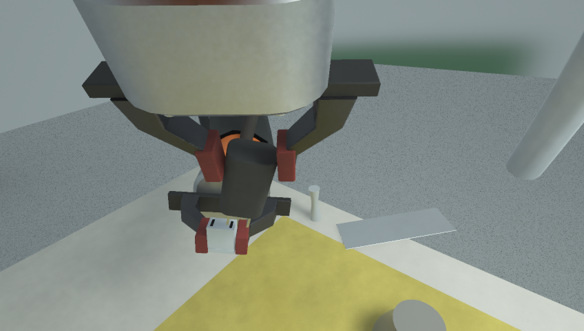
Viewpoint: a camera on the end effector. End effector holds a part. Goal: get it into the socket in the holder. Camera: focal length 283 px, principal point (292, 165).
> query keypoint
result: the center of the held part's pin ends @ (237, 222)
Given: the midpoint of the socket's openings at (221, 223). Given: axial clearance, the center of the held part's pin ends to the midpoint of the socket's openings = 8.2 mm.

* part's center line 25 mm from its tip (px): (242, 199)
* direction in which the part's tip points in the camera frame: [-0.25, 0.67, 0.69]
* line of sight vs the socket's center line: 47 deg
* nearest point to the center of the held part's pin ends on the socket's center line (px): (221, 214)
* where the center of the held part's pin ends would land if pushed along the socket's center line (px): (237, 231)
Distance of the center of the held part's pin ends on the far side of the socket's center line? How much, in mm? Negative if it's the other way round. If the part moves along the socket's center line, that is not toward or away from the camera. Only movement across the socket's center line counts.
-8.2
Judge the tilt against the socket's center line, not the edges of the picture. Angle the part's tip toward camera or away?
toward
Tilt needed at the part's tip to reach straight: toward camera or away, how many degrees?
Toward, 15°
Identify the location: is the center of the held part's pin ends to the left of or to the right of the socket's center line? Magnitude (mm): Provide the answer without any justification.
10.3 mm right
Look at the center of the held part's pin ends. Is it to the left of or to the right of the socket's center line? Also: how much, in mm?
10.3 mm right
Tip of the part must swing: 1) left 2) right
2
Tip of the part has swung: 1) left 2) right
1
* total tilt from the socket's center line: 16 deg
